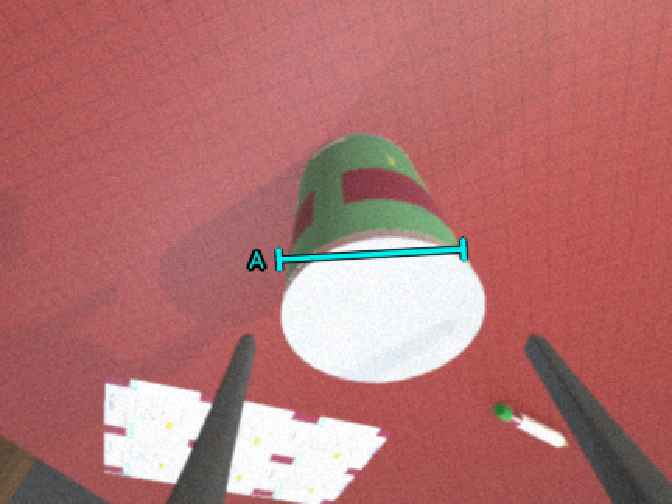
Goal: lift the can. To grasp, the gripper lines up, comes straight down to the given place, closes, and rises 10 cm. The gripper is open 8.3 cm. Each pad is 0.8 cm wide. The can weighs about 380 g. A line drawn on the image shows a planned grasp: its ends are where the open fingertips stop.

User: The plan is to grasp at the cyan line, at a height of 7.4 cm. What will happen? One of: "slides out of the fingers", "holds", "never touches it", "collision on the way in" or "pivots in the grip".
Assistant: holds
